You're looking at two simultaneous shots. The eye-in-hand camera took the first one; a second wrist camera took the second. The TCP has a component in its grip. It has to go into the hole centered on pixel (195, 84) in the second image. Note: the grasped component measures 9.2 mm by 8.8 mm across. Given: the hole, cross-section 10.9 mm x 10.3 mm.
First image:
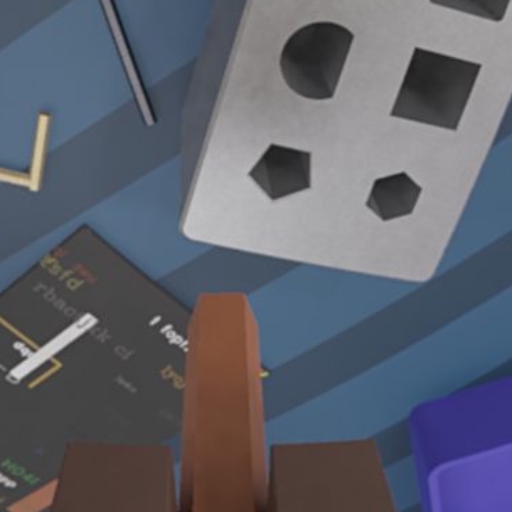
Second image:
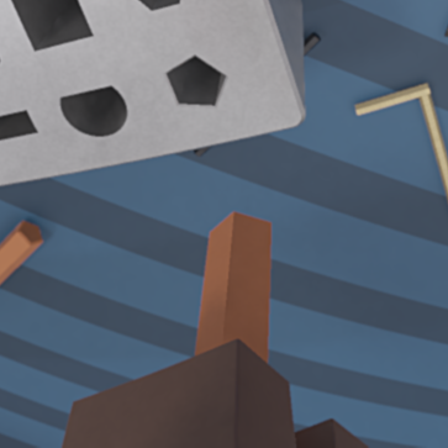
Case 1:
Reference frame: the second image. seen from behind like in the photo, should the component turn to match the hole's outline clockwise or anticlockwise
clockwise

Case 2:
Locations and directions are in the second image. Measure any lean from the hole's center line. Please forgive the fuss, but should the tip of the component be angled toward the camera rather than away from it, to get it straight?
No

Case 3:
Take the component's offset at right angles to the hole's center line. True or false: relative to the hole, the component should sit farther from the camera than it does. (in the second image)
False

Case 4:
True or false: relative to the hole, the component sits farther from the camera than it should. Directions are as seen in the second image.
True

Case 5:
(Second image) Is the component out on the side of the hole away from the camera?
Yes

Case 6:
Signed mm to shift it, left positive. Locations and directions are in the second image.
11.3 mm

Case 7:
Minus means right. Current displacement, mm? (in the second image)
-11.3 mm
